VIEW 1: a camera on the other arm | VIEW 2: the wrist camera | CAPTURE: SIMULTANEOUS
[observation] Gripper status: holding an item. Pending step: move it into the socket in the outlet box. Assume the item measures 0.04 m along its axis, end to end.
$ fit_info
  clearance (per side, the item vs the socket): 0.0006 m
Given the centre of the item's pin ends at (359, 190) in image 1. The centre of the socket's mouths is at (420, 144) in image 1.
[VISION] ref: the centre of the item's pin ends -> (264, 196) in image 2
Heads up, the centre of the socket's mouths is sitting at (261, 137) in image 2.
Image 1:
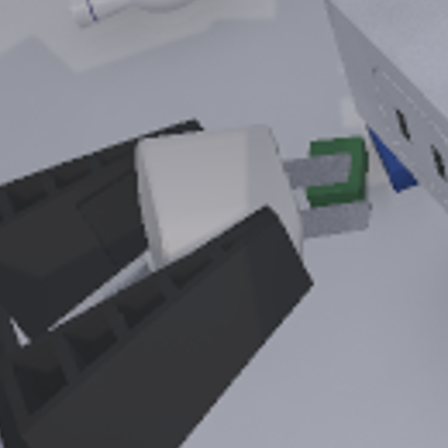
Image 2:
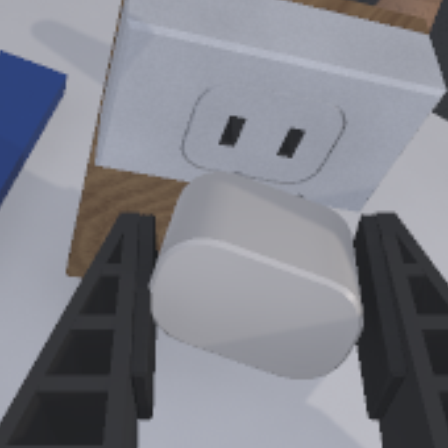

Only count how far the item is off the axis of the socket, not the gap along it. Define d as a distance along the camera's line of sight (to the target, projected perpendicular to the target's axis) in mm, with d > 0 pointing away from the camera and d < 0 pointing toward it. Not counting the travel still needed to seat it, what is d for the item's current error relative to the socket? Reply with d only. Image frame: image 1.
1
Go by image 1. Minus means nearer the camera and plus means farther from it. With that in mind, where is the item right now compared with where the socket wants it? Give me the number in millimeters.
+1 mm
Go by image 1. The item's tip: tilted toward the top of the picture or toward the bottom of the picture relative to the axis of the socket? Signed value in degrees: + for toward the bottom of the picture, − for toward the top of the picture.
23
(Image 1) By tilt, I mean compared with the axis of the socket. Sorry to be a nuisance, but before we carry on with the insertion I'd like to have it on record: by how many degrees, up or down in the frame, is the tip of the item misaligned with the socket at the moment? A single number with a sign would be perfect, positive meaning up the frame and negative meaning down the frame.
-23°
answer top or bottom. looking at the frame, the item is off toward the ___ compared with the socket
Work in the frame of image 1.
bottom
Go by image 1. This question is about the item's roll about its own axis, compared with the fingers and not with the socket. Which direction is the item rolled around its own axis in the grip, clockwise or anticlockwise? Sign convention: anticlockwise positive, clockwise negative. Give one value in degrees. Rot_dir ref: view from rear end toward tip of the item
-19
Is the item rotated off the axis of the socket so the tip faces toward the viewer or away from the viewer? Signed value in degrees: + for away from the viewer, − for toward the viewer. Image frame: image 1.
8
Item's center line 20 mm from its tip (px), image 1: (255, 205)
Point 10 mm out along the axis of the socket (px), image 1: (376, 171)
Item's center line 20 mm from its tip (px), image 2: (259, 247)
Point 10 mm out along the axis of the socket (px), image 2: (264, 173)
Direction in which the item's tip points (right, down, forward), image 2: [0.13, -0.49, 0.86]
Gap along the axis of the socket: 14 mm
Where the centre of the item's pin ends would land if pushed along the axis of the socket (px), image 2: (260, 143)
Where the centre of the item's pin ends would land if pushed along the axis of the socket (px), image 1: (423, 151)
